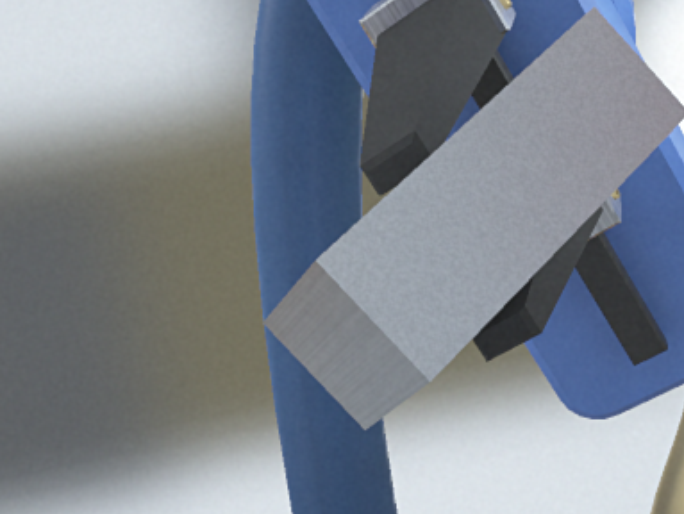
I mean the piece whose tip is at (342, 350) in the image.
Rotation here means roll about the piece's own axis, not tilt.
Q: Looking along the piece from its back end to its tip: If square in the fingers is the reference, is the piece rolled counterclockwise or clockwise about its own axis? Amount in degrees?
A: Clockwise, 16°
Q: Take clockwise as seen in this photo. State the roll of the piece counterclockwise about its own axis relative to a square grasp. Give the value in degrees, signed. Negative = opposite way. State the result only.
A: +16
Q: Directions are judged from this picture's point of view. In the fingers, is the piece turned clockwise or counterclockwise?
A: Counterclockwise
